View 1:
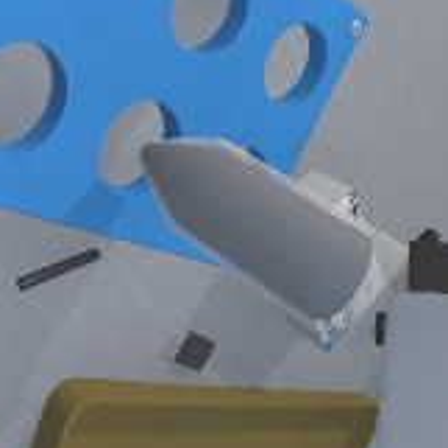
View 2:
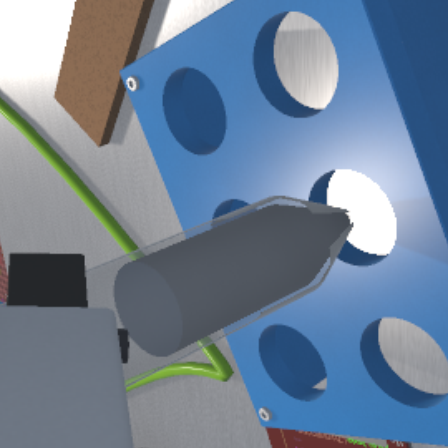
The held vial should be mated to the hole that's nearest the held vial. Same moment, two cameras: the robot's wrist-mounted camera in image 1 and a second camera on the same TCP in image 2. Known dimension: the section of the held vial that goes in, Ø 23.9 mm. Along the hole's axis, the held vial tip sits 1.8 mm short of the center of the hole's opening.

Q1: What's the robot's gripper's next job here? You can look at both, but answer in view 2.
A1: Swing the held vial's tail end 3 deg down in the image and 4 deg away from the camera, pivoting on its tip. Then guide it straight in.
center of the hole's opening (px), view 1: (141, 149)
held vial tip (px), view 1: (146, 150)
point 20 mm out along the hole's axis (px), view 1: (189, 176)
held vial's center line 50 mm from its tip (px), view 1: (289, 244)
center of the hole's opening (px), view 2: (350, 218)
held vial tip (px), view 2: (343, 220)
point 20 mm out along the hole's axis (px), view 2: (295, 249)
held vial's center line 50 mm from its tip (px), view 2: (198, 286)
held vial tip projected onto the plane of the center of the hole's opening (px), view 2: (348, 217)
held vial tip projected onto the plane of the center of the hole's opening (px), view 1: (142, 148)
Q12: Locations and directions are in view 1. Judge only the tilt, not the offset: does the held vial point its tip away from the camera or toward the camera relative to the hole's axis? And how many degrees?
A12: toward, 5 deg
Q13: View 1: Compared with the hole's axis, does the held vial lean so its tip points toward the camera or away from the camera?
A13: toward
